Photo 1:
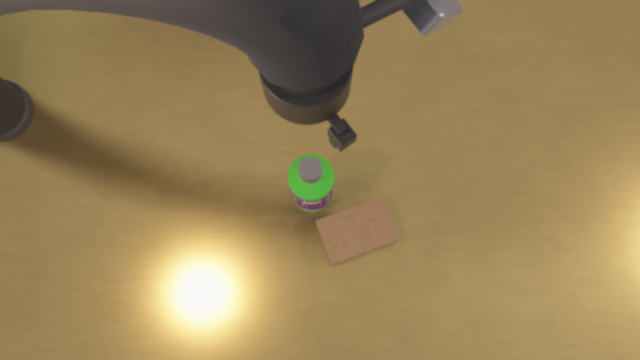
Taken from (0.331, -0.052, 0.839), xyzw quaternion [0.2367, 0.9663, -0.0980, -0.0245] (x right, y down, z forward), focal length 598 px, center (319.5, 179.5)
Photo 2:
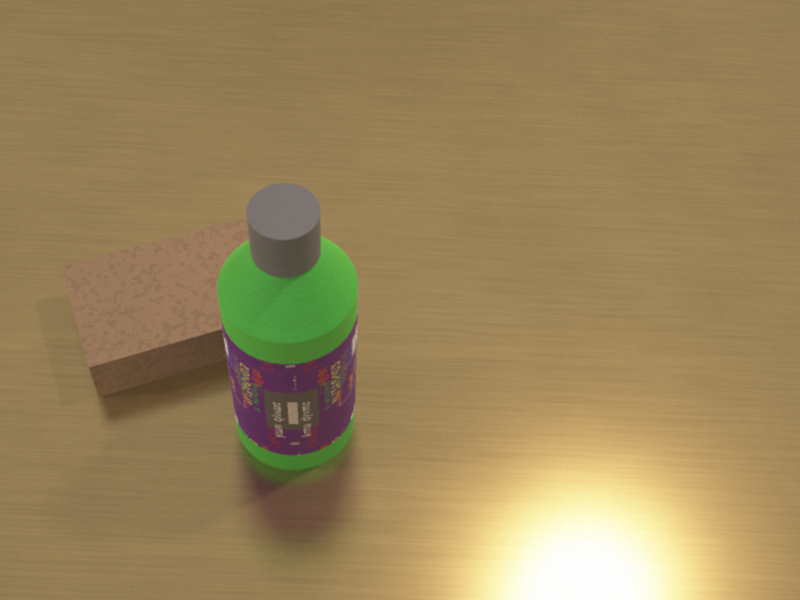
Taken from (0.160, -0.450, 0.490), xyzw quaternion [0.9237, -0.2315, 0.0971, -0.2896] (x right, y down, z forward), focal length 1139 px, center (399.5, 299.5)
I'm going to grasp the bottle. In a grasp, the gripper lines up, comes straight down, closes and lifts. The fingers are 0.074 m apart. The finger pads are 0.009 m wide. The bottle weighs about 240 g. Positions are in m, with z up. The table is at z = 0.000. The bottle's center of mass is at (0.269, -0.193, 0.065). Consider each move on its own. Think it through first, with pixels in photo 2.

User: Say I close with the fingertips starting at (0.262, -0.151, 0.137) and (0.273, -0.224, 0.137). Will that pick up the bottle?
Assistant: Open fingertips: (225, 176) and (331, 295)
Their height above the table: 0.137 m
Way in: clear.
The fingers overlap it by 0.020 m from their tips.
Width at the pads: 0.028 m
Once gripped, the pads press on it head-on.
Weight: about 240 g
Center of mass: (291, 343), 0.001 m horizontally from the middle of where it's gripped
The pads can hold that.
Answer: Yes

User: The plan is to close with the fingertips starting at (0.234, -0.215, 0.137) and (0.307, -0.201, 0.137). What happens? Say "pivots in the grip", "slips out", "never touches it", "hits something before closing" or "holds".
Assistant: Open fingertips: (227, 316) and (381, 223)
Their height above the table: 0.137 m
Way in: clear.
The fingers overlap it by 0.020 m from their tips.
They meet a corner or a slope.
That's too steep for friction to hold.
Answer: slips out
